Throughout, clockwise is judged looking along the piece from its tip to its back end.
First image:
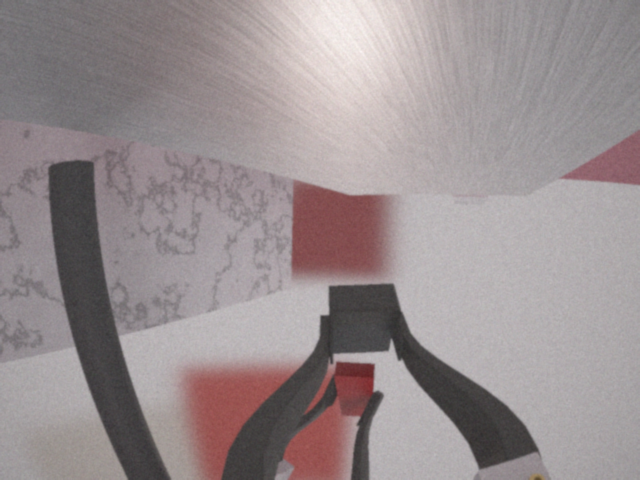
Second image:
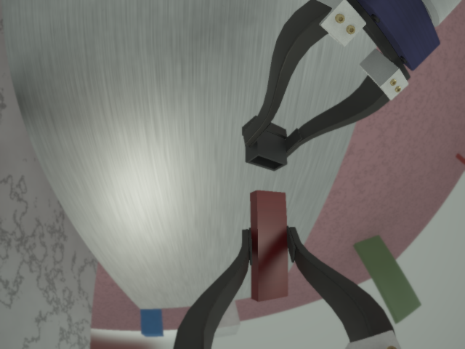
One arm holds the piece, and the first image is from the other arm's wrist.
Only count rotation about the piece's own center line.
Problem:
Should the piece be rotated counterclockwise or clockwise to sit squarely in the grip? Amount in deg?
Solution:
27° clockwise

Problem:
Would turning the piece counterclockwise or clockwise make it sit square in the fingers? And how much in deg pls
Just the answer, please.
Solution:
27° clockwise
